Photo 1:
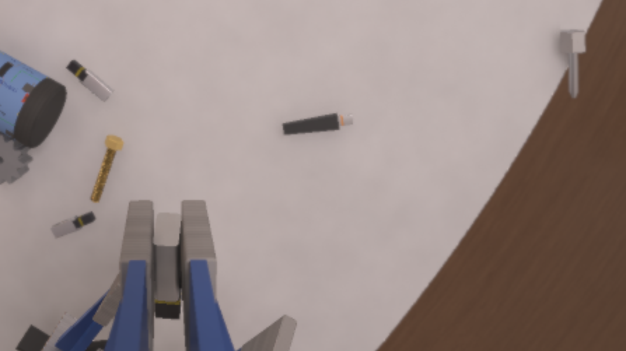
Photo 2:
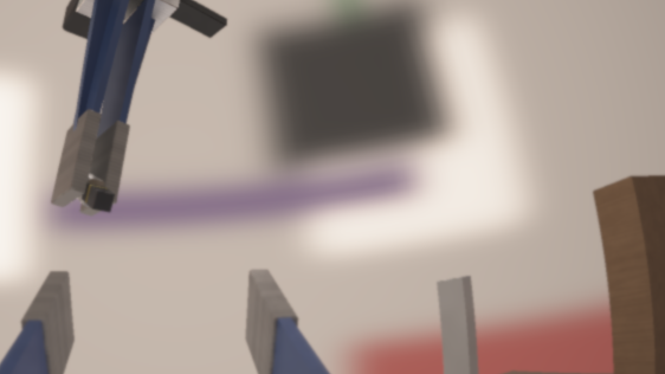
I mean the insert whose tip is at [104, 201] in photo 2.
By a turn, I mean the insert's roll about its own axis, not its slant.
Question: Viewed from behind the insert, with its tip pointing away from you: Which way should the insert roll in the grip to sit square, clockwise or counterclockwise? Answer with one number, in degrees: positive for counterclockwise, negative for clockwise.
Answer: 6
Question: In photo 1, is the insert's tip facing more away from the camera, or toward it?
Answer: away
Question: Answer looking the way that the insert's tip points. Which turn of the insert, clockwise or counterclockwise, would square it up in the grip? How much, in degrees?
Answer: 6° counterclockwise
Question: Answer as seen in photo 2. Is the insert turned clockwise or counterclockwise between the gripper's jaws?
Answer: counterclockwise
